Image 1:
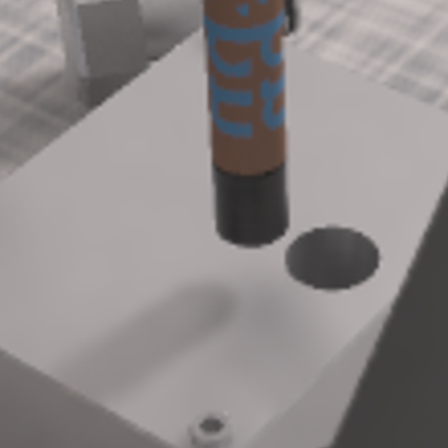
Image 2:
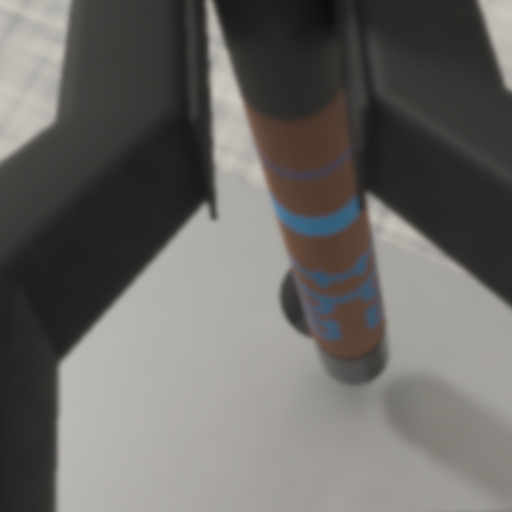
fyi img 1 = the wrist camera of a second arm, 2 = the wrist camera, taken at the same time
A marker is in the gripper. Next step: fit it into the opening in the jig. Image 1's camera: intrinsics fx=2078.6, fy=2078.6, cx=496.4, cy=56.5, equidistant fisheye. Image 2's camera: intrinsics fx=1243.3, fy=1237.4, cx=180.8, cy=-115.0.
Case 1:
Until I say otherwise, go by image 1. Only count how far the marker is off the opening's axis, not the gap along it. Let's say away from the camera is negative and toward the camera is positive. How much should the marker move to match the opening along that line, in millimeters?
-1.6 mm

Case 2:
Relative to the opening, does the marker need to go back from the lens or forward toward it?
Back from the lens, 1.6 mm.

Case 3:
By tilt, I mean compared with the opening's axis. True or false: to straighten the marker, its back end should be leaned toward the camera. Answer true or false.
true
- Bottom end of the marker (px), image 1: (252, 229)
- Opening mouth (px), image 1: (332, 258)
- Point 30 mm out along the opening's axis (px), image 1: (328, 109)
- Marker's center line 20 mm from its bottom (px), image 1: (247, 123)
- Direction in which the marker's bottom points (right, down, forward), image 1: [-0.03, 0.85, 0.53]
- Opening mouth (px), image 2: (324, 296)
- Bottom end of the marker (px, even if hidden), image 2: (354, 350)
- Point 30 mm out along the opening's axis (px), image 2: (321, 224)
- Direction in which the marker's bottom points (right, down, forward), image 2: [0.18, 0.61, 0.77]
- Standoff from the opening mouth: 8.1 mm
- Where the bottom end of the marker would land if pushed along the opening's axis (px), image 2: (353, 366)
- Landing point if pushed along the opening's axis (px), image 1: (254, 267)

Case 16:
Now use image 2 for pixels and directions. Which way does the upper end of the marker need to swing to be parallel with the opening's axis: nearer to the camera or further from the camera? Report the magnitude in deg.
1° further

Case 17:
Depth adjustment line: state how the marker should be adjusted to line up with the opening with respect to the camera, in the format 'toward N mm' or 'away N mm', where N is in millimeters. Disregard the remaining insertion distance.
away 11.6 mm

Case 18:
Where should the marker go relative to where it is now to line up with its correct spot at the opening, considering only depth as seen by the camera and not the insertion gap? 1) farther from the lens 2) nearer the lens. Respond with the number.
1
